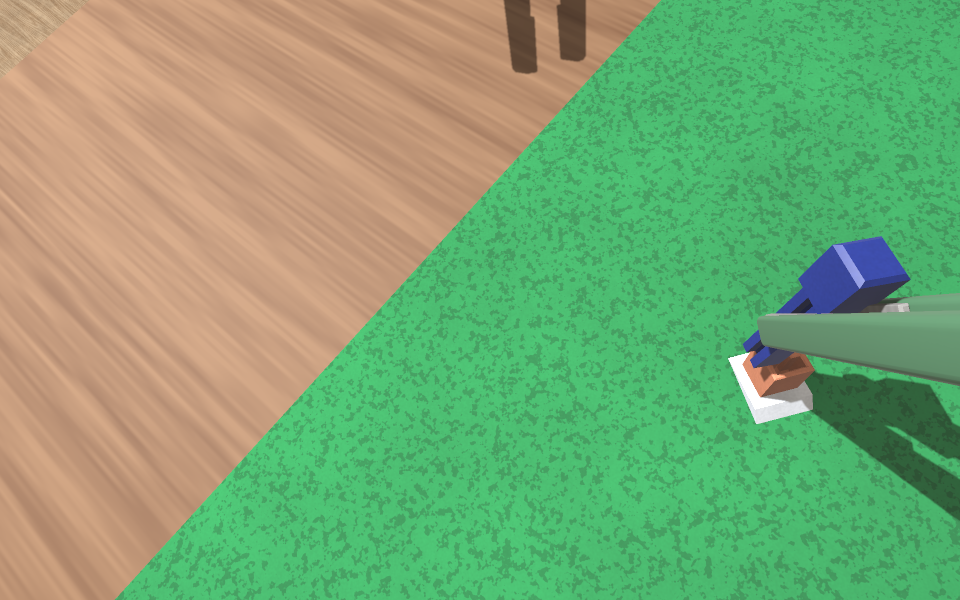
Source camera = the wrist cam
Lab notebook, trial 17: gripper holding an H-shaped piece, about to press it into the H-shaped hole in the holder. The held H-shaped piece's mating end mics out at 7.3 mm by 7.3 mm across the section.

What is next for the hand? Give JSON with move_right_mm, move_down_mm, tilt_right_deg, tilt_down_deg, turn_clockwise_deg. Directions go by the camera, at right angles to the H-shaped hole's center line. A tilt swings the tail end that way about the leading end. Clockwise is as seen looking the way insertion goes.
{"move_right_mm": 6.6, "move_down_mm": 0.7, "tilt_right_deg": -8, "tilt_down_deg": -3, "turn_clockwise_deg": -2}
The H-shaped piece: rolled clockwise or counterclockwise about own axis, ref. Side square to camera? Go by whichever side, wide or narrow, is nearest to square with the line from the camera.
clockwise
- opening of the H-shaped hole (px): (784, 356)
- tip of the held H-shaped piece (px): (760, 353)
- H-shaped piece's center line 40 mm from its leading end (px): (846, 282)
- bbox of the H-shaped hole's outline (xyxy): [763, 341, 806, 372]
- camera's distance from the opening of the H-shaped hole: 16.5 cm
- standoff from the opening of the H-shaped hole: 2 mm
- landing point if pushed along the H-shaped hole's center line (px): (758, 356)
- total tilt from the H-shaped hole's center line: 8 deg
